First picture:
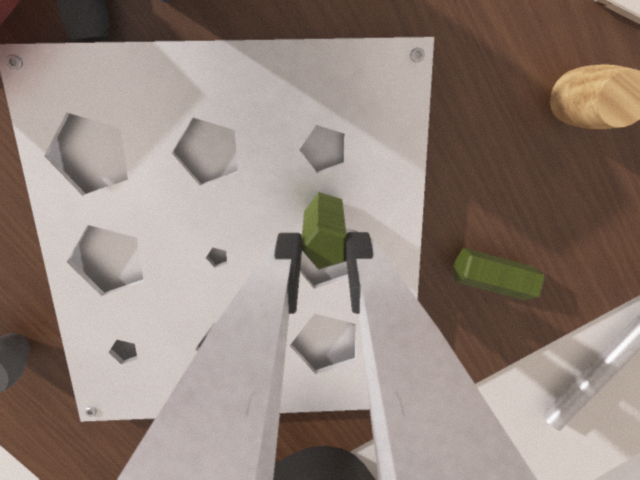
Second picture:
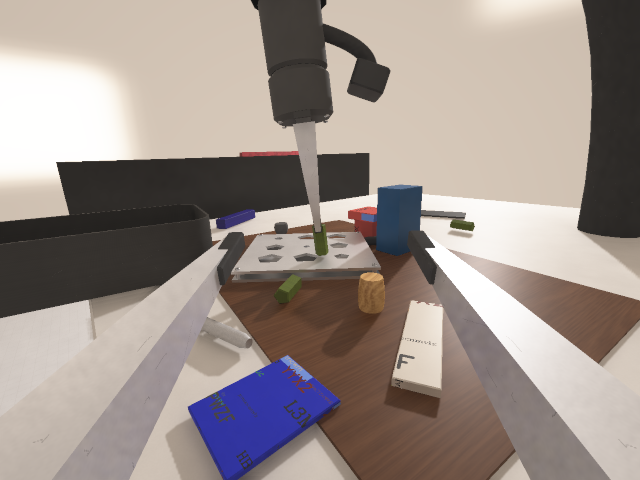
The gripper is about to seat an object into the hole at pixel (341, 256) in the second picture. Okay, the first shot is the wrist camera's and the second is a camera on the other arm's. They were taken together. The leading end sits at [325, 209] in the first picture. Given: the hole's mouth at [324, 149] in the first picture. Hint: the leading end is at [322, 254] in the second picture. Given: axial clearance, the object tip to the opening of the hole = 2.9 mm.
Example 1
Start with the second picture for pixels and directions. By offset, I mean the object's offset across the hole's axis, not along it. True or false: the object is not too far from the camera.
True
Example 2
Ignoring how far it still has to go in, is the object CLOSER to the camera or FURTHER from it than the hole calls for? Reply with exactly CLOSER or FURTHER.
CLOSER
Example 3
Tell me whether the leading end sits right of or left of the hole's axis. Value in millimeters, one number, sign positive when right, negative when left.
-21.7
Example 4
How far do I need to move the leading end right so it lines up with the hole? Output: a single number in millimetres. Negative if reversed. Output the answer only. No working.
21.7
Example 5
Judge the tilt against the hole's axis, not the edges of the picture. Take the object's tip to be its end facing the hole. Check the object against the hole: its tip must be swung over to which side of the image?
Left
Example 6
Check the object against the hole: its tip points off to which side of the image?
Right
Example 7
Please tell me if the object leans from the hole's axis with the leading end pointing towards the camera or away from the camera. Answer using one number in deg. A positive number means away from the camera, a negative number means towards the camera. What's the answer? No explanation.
-3
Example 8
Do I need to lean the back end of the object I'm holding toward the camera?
Yes.
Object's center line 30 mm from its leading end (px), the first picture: [325, 244]
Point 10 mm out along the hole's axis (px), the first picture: [326, 153]
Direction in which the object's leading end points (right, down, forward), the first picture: [0.02, -0.42, 0.91]
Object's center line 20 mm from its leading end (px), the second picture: [320, 237]
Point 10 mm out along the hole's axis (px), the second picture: [341, 247]
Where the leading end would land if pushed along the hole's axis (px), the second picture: [322, 256]
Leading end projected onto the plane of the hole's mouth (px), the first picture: [324, 207]
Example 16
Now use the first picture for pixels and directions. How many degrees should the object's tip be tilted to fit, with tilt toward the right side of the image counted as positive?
-3°
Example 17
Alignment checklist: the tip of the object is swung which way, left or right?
right
